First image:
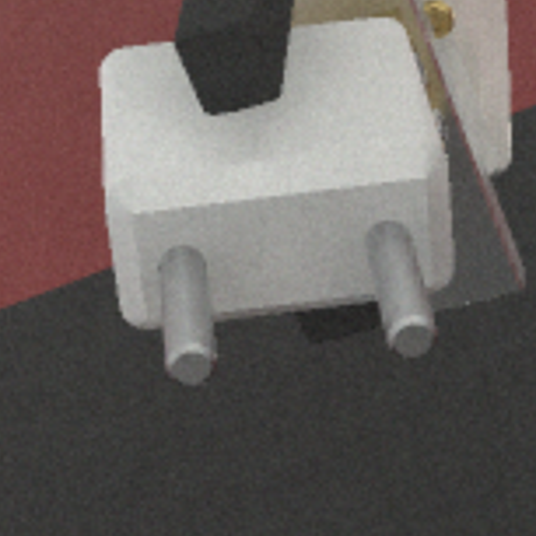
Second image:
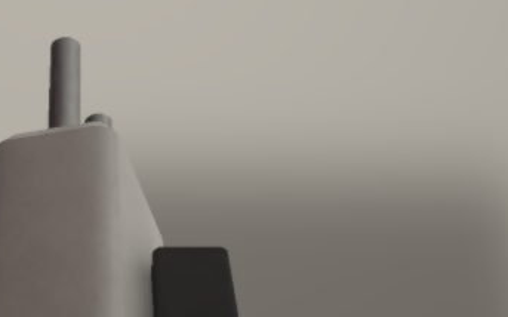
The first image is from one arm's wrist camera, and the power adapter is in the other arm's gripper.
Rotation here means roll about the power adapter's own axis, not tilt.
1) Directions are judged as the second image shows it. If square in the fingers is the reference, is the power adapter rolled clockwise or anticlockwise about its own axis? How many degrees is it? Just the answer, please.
15° anticlockwise
